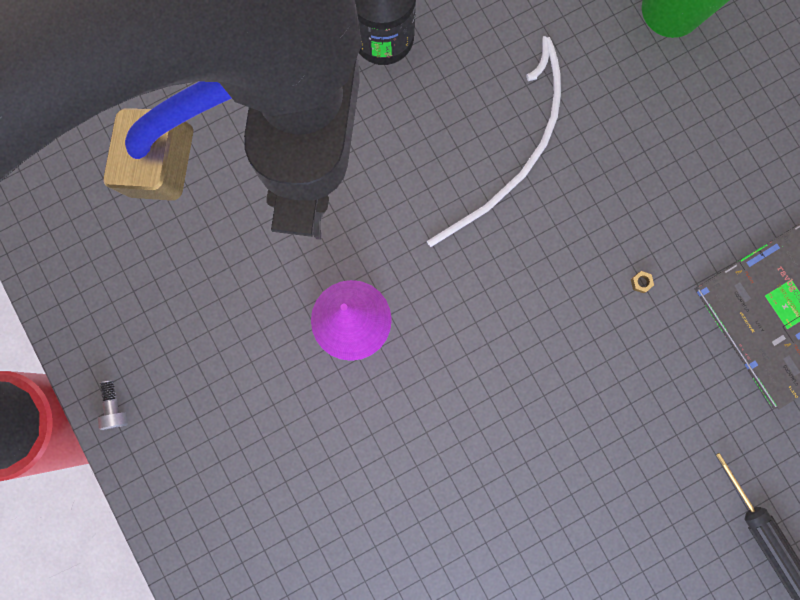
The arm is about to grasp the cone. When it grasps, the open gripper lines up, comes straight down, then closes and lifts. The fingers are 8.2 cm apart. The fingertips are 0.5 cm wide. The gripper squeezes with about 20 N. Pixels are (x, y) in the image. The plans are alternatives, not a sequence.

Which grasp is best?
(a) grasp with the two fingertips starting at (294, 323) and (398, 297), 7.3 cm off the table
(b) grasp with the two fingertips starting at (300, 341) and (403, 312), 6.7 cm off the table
(a)

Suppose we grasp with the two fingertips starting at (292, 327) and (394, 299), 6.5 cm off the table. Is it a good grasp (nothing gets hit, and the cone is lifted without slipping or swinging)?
Yes.

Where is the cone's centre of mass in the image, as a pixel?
(349, 316)

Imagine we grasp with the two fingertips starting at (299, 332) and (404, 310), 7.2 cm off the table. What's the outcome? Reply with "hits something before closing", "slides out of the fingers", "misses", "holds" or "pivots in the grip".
slides out of the fingers

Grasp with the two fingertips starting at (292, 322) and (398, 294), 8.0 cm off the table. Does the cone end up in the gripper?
Yes

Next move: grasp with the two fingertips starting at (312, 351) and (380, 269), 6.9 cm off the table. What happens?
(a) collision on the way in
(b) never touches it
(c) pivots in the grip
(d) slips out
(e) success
e

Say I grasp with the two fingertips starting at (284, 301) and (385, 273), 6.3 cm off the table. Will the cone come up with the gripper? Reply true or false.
false

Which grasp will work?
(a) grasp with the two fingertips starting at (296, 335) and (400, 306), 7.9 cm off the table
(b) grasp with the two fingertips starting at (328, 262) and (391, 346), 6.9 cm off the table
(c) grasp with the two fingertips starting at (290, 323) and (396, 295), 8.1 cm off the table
(c)

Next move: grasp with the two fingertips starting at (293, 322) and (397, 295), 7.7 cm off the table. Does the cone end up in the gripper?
Yes
